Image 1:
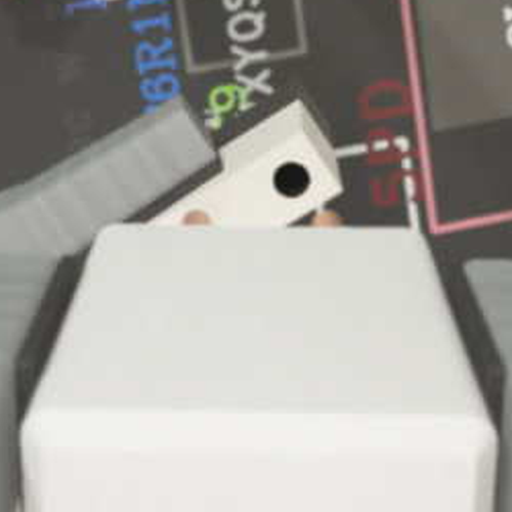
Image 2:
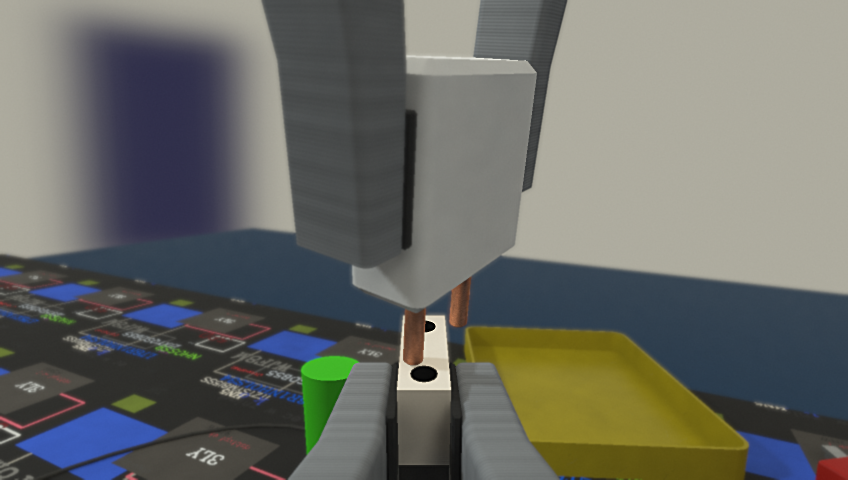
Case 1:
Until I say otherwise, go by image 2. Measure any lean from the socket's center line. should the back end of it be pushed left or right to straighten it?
left

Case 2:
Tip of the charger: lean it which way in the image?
Right

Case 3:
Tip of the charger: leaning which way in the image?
Left

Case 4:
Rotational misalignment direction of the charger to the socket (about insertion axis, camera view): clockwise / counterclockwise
clockwise

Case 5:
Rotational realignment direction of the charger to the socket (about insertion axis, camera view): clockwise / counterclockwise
counterclockwise

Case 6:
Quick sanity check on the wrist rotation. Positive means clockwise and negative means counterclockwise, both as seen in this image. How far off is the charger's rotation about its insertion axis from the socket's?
34°

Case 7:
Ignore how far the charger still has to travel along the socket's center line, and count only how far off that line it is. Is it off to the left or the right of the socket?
right

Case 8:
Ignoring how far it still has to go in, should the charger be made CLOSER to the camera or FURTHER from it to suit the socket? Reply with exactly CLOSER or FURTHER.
CLOSER
